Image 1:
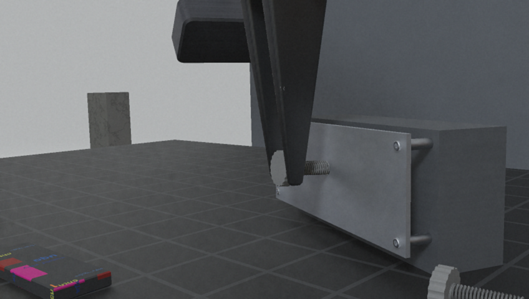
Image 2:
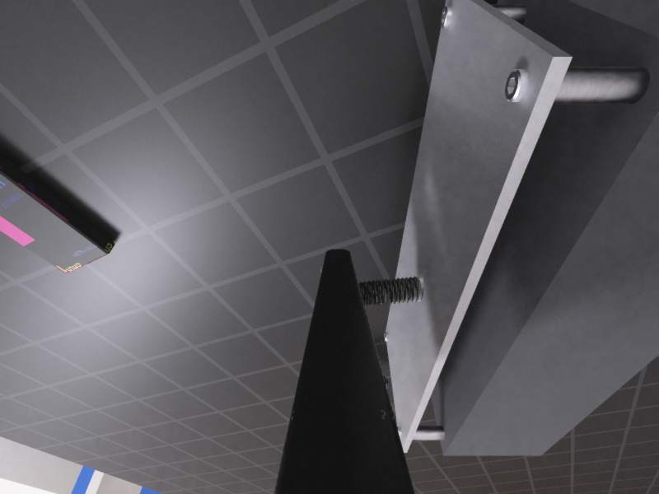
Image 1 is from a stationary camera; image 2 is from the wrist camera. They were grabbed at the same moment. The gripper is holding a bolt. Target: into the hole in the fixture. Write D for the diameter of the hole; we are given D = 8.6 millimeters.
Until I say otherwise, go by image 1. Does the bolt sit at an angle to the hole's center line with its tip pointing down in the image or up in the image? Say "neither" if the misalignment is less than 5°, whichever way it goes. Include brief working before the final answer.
Tip at (326, 167)
20 mm back along its center line: (294, 168)
If it were straight, that would be at (293, 170)
The difference has a component of 2.1 px up in the image
At about 1.86 px/mm, that's 2.1 / 1.86 = 1.1 mm
Its rear end leans asin(1.1 / 20) = 3° that way, so its tip points down in the image
Answer: neither

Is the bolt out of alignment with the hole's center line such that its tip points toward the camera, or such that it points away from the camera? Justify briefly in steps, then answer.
Tip at (326, 167)
20 mm back along its center line: (294, 168)
If it were straight, that would be at (293, 170)
The difference has a component of 0.9 px toward the camera
At about 0.77 px/mm, that's 0.9 / 0.77 = 1.2 mm
Its rear end leans asin(1.2 / 20) = 3° that way, so its tip points away from the camera
Answer: Away
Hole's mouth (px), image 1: (326, 168)
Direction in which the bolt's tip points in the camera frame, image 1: [0.91, 0.00, 0.42]
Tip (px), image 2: (418, 289)
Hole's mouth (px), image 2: (420, 285)
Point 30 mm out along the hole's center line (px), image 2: (322, 285)
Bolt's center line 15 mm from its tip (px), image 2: (370, 293)
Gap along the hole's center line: 0.5 mm
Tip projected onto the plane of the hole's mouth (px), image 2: (420, 289)
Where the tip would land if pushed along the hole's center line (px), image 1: (326, 167)
